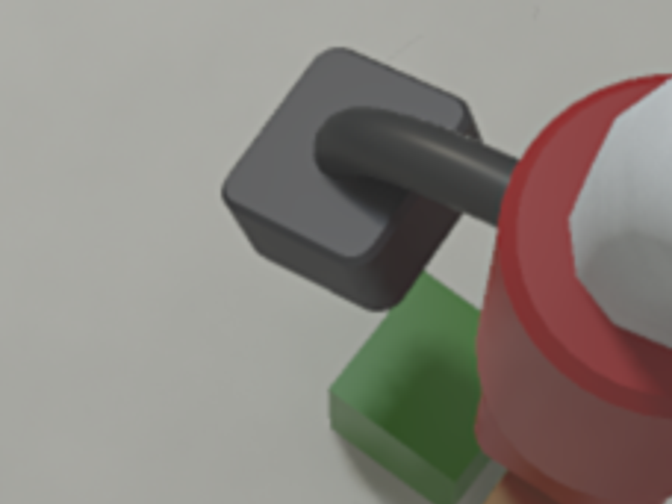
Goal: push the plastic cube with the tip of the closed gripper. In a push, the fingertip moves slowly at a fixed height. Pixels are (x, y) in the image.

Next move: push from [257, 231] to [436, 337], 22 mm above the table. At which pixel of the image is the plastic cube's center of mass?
[435, 395]

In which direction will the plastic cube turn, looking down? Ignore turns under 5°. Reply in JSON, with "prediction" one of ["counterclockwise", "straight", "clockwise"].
{"prediction": "clockwise"}
